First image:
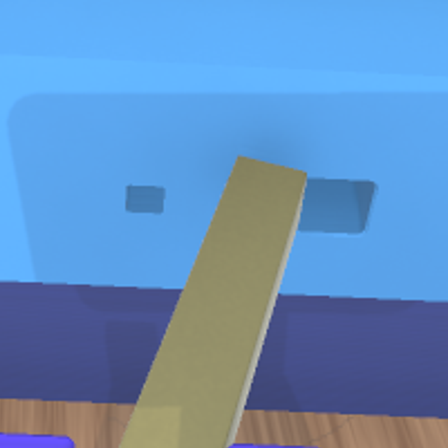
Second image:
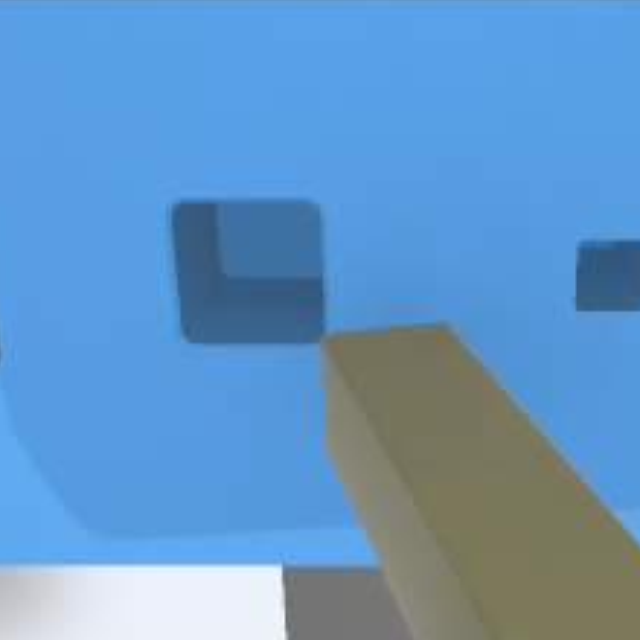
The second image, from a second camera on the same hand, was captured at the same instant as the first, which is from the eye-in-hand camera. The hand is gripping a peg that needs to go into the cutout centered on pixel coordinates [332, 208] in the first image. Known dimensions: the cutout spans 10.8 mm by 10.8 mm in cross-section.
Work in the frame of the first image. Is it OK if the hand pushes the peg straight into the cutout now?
No. Tilt the peg's back end 15.9° right and 5.0° away from the camera, pivoting on its tip. Shift the peg 8.4 mm right and 9.2 mm away from the camera. Then guide it straight in.
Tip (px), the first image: (268, 189)
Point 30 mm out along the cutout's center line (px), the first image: (361, 396)
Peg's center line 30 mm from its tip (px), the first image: (205, 370)
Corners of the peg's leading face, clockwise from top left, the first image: (237, 154), (307, 172), (298, 224), (231, 206)
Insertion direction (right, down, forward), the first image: [0.02, -0.60, 0.80]
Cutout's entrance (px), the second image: (248, 276)
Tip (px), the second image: (386, 388)
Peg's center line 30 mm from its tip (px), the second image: (530, 610)
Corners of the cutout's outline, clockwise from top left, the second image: (168, 203), (319, 203), (325, 346), (181, 346)
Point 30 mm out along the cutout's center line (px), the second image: (161, 445)
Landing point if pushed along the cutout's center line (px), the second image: (389, 368)
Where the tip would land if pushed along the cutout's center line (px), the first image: (266, 168)
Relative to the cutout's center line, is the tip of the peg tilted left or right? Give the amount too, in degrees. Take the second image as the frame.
Left, 16.2°
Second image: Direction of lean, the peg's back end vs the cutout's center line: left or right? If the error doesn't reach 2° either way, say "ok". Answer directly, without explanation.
Right
